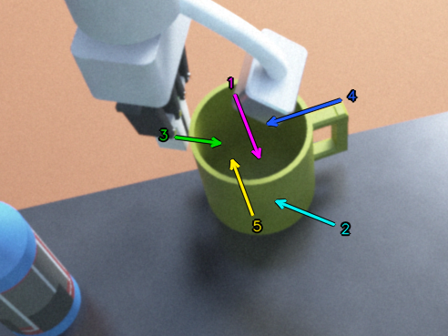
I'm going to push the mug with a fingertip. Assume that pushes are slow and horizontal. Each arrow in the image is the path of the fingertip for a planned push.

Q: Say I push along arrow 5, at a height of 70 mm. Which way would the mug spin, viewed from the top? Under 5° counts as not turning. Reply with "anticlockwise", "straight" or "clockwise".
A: clockwise
